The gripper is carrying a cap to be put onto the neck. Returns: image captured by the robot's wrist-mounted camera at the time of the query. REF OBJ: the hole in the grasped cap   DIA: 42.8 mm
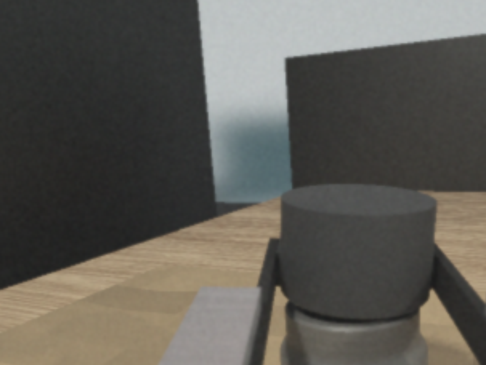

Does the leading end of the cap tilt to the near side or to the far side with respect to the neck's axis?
far side
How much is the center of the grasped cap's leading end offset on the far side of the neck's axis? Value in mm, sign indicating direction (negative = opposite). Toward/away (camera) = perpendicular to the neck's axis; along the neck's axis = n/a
2.9
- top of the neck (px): (351, 301)
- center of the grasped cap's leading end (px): (353, 287)
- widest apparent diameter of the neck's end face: 129 px
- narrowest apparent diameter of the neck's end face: 46 px
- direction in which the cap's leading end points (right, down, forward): [-0.01, 0.97, 0.25]
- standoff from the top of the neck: 3.5 mm
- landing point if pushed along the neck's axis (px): (354, 298)
